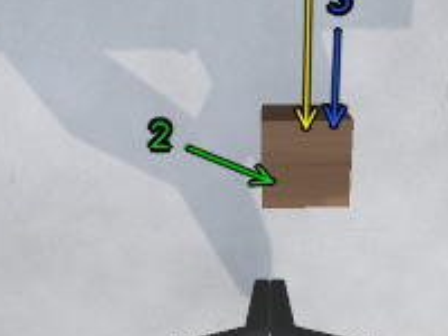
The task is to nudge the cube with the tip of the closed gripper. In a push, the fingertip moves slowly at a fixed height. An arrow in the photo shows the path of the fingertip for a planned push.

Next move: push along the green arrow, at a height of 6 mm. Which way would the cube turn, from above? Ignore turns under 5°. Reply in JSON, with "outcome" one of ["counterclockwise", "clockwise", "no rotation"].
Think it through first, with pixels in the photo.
The push goes from (188, 148) to (271, 181).
In the photo, it goes mostly right.
The center of mass is at (303, 153). Projected to the push's height, it's at (302, 149).
The push's line passes below the center of mass.
Pushing right, below the center of mass, turns it counterclockwise.
Answer: {"outcome": "counterclockwise"}
